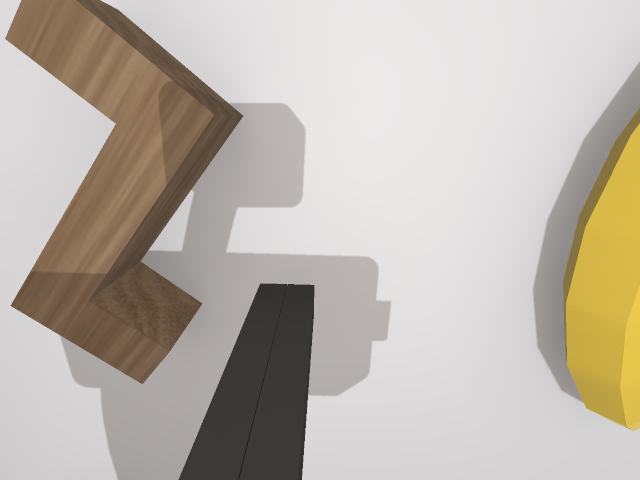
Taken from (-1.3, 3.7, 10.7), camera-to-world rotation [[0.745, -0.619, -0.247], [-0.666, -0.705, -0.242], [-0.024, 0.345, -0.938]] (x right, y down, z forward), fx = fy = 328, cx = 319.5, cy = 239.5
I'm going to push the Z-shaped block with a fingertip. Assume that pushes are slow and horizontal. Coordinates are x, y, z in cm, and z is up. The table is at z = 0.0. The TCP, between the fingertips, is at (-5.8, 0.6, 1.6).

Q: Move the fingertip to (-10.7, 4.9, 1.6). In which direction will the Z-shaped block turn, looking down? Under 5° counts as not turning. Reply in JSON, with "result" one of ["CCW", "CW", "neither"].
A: {"result": "CW"}

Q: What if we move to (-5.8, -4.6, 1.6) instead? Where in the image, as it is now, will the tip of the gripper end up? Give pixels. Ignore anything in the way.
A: (386, 395)

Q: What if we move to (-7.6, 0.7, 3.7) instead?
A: (227, 373)

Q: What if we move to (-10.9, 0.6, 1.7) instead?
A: (181, 385)

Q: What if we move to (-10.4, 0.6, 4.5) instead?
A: (151, 452)
